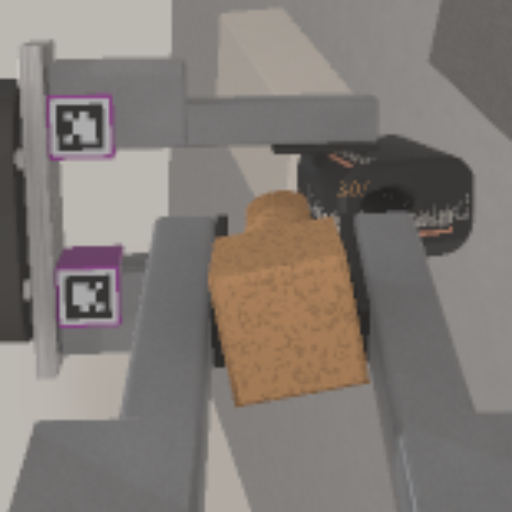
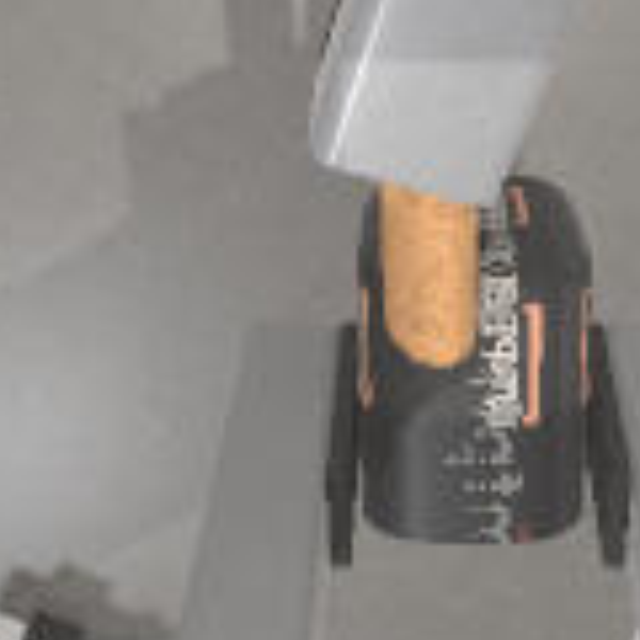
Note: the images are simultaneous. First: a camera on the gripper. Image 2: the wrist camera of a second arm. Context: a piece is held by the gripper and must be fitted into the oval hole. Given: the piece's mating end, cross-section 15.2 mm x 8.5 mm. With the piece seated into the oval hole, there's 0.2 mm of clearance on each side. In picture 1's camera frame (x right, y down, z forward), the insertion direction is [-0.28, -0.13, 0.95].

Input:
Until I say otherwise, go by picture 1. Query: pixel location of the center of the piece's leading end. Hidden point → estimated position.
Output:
(276, 206)
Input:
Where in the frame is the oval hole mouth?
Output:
(389, 204)
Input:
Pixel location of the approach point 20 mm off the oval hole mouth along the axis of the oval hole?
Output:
(427, 225)
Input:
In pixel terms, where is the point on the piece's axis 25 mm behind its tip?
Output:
(280, 238)
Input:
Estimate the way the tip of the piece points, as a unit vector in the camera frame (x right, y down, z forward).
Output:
[0.00, -0.14, 0.99]
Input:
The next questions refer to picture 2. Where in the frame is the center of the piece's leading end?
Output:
(429, 321)
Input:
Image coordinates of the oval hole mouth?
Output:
(452, 233)
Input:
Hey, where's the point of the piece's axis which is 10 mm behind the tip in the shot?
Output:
(429, 236)
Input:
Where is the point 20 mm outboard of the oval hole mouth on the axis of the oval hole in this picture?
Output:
(452, 68)
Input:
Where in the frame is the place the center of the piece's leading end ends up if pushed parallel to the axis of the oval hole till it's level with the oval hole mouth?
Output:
(429, 340)
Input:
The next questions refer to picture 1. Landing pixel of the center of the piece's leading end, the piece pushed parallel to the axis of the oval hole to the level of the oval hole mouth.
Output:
(274, 204)
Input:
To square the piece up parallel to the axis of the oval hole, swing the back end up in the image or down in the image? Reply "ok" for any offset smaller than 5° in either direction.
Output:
ok
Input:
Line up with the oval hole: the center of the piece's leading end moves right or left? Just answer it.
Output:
Right
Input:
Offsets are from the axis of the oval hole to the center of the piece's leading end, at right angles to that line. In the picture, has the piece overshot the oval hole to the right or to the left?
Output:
It has overshot to the left.
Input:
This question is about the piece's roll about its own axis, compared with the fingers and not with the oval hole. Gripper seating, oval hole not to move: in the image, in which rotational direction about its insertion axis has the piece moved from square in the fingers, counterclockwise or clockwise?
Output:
Counterclockwise
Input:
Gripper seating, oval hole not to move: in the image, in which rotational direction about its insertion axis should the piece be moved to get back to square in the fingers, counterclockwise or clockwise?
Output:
Clockwise
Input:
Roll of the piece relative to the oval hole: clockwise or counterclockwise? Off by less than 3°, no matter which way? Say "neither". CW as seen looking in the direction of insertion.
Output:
Counterclockwise
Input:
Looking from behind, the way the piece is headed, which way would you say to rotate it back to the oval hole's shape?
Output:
Clockwise.
